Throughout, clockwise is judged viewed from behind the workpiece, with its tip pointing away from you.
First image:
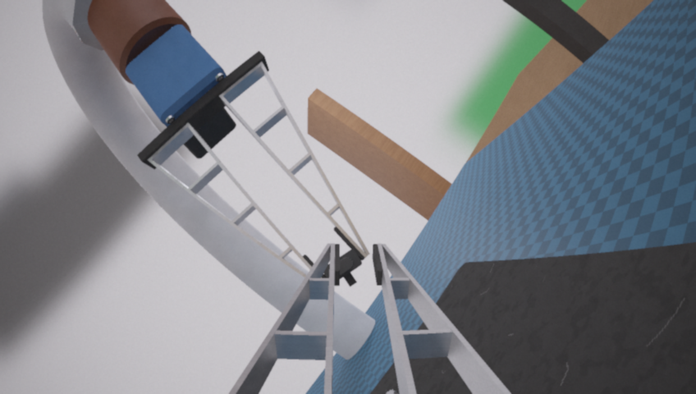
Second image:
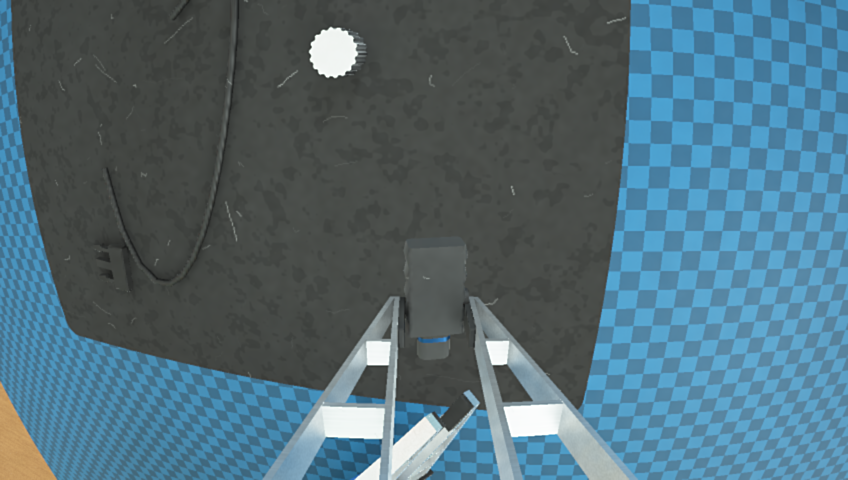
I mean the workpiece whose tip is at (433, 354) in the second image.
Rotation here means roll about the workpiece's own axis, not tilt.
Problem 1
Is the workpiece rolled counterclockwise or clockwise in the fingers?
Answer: Counterclockwise
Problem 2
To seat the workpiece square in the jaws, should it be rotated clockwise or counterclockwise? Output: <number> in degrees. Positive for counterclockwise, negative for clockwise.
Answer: -9
